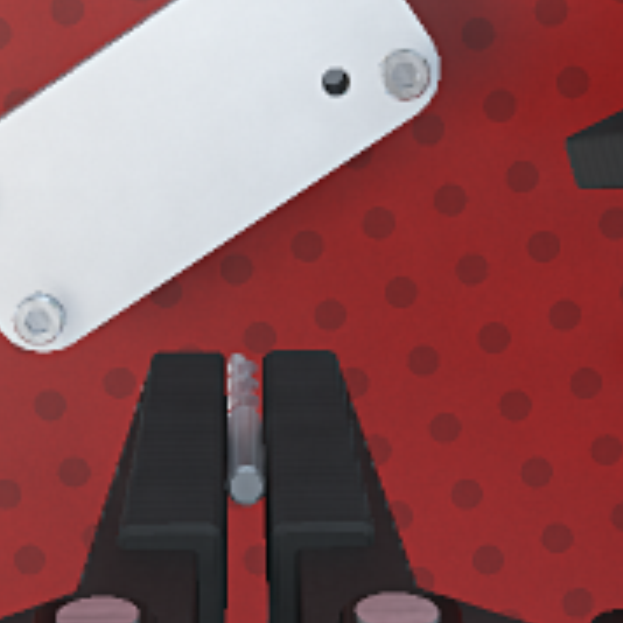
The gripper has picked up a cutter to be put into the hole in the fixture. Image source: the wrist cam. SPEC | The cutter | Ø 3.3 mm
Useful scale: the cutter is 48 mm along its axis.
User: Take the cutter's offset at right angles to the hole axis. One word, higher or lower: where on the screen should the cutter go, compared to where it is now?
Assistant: higher
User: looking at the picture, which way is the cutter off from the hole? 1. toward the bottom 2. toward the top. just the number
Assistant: 1
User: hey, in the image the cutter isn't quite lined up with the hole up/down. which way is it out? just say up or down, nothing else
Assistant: down
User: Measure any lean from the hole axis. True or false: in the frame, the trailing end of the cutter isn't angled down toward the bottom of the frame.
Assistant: True
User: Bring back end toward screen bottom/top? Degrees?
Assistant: Toward screen bottom, 5.0°
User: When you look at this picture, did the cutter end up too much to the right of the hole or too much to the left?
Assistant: left
